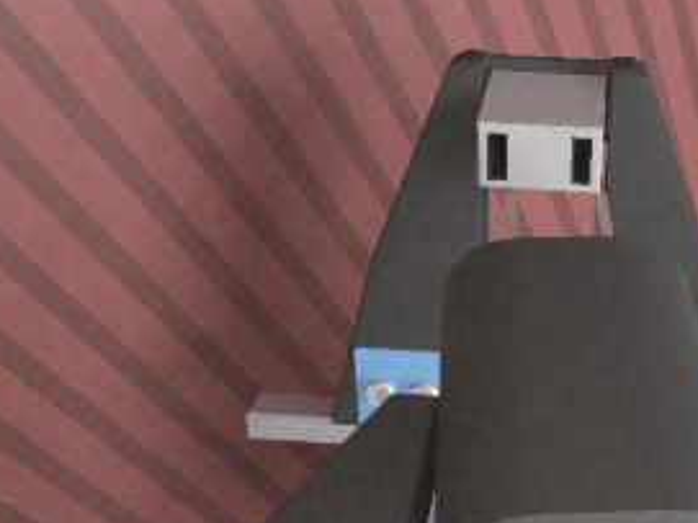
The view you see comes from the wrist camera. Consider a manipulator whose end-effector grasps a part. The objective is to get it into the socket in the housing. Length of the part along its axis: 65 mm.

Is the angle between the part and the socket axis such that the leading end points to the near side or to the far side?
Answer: Near side
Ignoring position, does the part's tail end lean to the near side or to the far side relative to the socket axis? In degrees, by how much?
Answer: Far side, 3 degrees
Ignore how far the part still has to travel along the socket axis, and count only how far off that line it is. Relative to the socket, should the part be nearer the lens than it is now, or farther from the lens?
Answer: Nearer
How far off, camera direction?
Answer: 1.7 mm too far from the camera.
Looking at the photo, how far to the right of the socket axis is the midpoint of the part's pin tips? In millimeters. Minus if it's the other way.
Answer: 3.4
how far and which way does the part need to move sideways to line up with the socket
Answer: 3.4 mm left
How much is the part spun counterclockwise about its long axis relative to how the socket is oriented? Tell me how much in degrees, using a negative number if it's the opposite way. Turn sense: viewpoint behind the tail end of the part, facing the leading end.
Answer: 0
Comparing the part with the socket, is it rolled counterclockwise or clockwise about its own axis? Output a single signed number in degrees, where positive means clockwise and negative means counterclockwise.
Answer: 0
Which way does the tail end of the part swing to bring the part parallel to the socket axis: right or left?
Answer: Left
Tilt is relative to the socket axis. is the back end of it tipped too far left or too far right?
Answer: right
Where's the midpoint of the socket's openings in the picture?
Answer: (539, 159)
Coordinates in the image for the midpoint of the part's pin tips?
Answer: (554, 211)
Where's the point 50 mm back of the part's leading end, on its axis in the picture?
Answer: (585, 482)
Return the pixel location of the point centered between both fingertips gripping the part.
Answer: (589, 431)
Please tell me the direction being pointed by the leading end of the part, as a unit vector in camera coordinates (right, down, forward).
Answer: [-0.06, -0.67, 0.74]
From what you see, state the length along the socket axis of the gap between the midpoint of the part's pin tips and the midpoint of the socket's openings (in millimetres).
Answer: 11.5 mm
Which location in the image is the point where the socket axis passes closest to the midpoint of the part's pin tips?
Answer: (532, 197)
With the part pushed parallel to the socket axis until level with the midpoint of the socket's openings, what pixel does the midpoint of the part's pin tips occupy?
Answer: (559, 172)
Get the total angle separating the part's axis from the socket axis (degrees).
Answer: 9 degrees
